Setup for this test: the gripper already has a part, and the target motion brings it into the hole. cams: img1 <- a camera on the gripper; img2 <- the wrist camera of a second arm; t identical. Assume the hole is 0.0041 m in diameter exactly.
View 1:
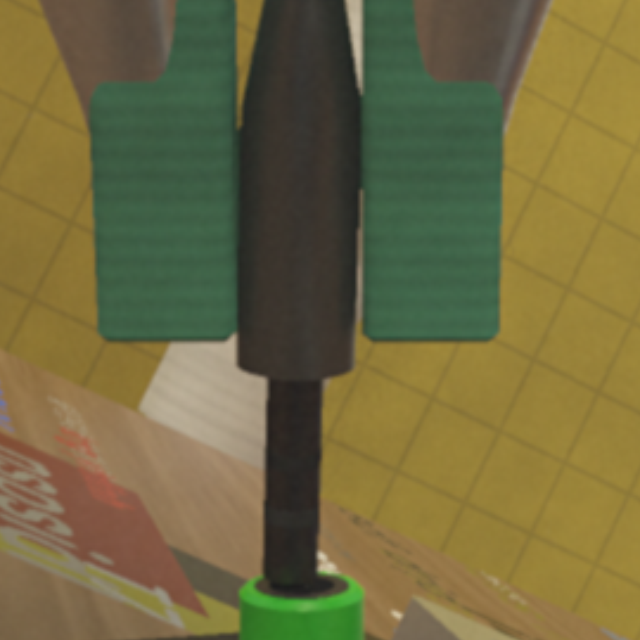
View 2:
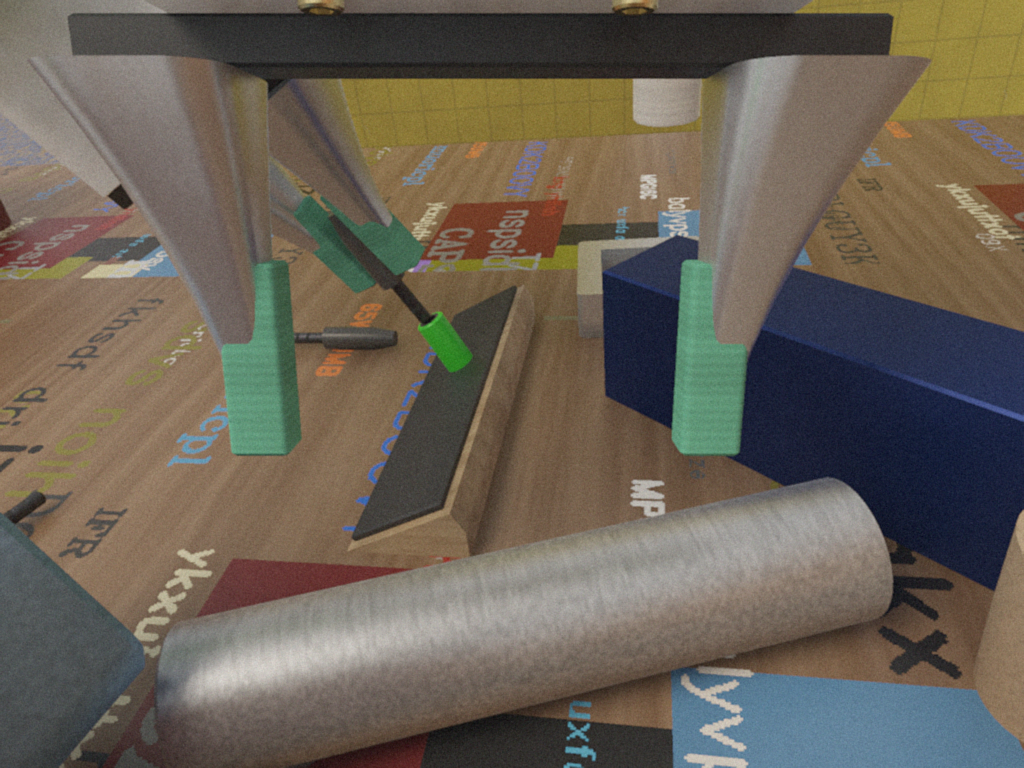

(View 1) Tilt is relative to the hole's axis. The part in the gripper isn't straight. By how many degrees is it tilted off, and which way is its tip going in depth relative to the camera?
6°, tip away from the camera
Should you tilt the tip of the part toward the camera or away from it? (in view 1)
toward
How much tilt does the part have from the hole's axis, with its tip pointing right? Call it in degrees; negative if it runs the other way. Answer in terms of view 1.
-1
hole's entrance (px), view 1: [301, 585]
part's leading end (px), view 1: [290, 581]
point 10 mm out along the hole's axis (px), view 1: [302, 427]
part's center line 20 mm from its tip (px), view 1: [297, 267]
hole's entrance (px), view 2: [429, 320]
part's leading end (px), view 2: [426, 320]
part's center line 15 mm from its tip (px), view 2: [391, 277]
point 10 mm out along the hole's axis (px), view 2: [407, 290]
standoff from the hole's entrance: 0.3 mm
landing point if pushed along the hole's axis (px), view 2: [427, 320]
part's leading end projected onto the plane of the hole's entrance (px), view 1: [290, 586]
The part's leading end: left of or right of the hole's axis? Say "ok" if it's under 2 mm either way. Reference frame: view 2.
ok
